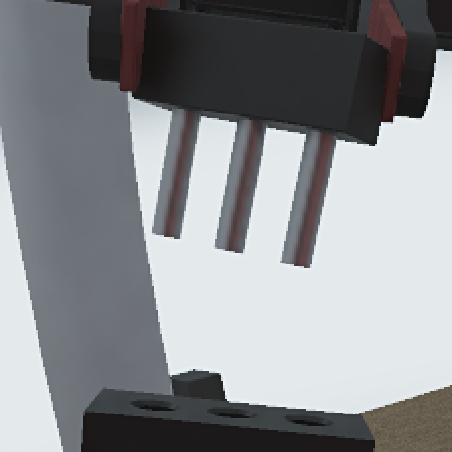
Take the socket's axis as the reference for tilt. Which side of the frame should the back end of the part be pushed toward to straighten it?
Left
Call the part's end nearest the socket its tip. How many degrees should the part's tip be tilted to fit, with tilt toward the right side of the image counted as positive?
5°
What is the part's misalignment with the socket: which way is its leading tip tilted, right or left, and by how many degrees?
Left, 5 degrees
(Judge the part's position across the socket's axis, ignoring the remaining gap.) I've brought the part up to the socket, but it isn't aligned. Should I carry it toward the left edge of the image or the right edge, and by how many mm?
The right edge, 3.1 mm
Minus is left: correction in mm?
3.1 mm
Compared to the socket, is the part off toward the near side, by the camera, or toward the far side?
Toward the far side, 8.9 mm.
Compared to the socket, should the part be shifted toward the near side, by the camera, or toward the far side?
Toward the near side, 8.9 mm.
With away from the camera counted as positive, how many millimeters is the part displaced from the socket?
8.9 mm
